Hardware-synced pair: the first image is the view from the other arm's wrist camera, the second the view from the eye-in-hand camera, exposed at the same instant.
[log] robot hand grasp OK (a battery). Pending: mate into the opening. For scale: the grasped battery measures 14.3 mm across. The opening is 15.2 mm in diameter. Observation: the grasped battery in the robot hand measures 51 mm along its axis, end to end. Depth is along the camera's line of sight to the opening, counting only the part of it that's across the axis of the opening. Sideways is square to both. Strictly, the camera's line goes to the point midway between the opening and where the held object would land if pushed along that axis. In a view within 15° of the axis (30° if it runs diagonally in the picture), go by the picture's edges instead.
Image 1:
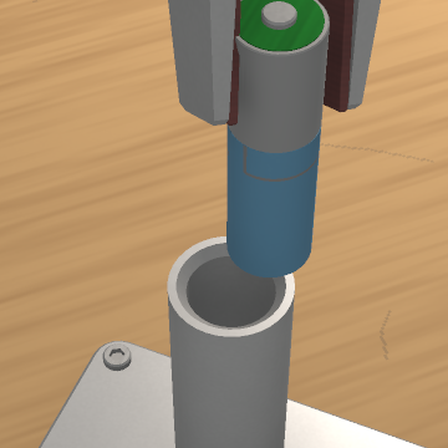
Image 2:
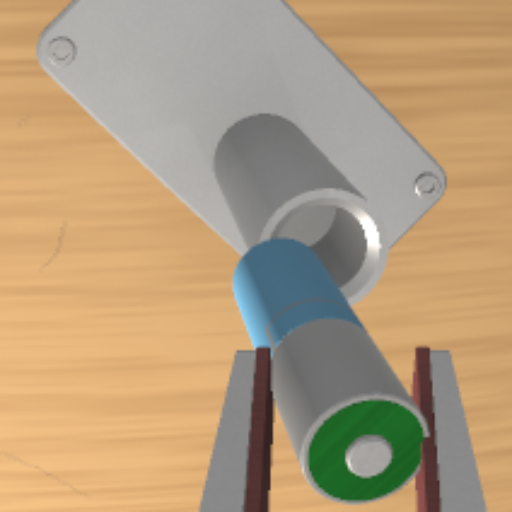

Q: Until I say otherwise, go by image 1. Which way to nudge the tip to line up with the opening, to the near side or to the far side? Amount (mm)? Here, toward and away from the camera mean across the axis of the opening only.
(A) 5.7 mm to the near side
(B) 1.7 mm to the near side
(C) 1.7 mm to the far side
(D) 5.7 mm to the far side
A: A

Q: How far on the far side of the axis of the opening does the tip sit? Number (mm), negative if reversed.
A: 5.7

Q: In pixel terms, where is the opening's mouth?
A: (231, 285)

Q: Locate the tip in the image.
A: (269, 245)

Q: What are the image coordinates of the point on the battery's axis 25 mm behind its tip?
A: (273, 142)

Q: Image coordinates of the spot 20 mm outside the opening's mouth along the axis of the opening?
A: (231, 206)

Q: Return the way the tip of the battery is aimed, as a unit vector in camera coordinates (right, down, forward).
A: [-0.01, 0.60, 0.80]

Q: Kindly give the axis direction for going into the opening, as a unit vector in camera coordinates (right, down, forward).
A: [-0.01, 0.60, 0.80]

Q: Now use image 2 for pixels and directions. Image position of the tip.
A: (278, 280)

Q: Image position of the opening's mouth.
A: (323, 253)

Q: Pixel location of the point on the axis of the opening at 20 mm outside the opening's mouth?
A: (357, 302)

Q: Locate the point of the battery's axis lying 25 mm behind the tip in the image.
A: (314, 351)

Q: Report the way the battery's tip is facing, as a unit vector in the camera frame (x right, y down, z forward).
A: [-0.25, -0.18, 0.95]

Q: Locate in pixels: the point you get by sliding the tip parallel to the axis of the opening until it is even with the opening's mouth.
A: (273, 272)

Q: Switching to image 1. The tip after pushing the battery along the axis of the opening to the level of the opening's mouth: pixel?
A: (268, 259)
